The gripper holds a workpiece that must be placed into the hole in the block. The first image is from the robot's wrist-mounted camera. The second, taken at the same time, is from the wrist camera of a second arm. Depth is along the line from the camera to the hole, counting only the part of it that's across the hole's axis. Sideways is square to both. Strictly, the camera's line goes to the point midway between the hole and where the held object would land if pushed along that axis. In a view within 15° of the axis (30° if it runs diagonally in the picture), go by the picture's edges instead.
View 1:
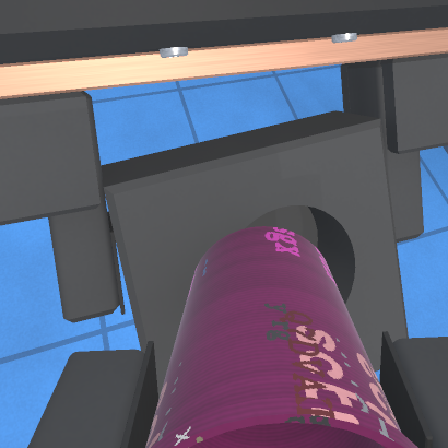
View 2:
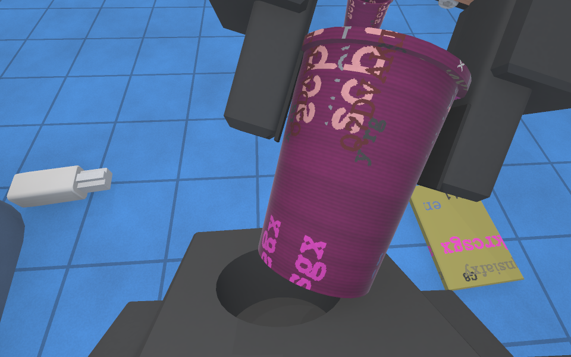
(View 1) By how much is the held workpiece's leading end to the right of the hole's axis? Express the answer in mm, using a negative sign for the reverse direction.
-5.9

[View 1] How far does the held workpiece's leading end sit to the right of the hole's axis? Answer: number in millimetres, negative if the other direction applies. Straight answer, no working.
-5.9

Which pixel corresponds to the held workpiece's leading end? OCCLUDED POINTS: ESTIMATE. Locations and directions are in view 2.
[313, 262]

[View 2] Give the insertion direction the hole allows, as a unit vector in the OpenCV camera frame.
[0.02, 0.97, 0.26]

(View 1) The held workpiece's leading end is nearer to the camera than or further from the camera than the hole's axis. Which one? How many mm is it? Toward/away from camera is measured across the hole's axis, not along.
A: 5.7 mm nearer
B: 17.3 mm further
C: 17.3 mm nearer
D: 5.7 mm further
A

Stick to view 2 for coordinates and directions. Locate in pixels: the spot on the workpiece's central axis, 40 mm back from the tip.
[367, 98]

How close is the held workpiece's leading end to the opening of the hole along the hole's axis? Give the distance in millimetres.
4.8 mm

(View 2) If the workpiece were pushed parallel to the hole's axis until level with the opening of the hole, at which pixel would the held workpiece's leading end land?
[313, 279]

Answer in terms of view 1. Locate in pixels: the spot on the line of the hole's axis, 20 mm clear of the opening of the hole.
[336, 324]

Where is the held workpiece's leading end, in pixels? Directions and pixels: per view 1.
[262, 289]

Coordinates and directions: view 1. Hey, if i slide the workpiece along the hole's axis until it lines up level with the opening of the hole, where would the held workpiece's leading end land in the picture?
[254, 279]

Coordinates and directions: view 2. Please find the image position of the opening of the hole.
[280, 277]

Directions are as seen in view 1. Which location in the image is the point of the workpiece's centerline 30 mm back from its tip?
[271, 420]

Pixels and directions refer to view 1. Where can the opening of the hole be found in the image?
[290, 277]

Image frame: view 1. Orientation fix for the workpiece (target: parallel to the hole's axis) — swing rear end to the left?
no

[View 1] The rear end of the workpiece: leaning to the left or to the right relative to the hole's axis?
left

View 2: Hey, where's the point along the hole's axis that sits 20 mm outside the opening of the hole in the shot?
[278, 201]

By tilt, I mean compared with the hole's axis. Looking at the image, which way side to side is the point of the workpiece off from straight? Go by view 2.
Left

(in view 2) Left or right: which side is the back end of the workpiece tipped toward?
Right
